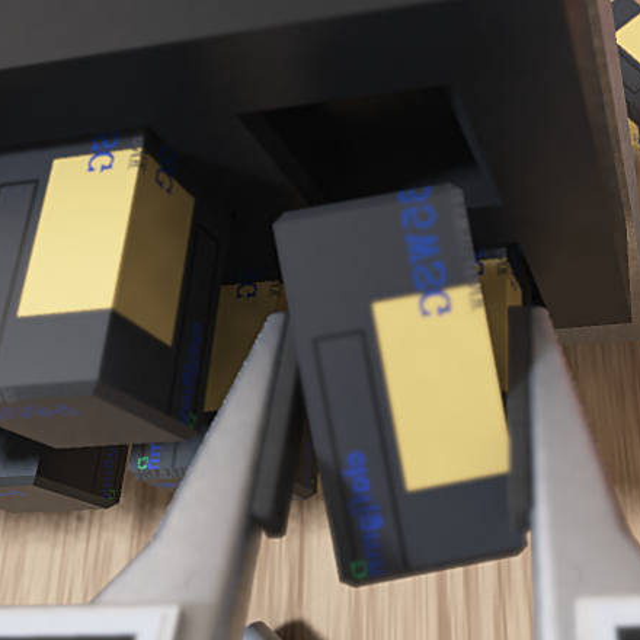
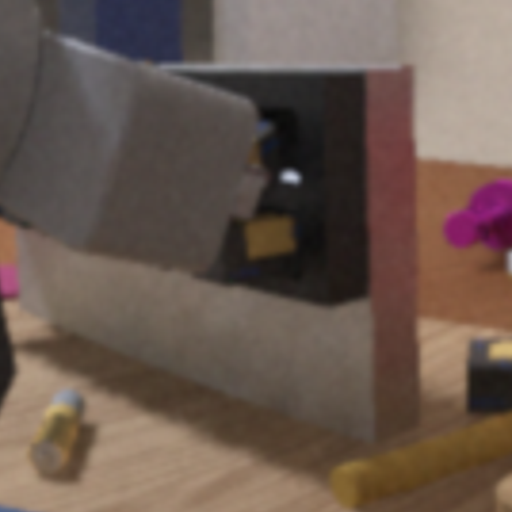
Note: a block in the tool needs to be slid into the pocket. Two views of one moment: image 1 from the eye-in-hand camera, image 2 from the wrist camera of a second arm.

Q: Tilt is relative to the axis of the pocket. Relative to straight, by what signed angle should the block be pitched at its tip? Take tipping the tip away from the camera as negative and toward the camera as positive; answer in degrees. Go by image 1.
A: -20°
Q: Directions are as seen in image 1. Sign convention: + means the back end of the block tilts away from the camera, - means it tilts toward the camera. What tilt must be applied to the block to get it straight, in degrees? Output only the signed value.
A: -20
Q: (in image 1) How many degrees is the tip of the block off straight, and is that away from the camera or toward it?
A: 20°, toward the camera
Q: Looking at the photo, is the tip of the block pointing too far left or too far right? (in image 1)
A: It's pointing too far left.
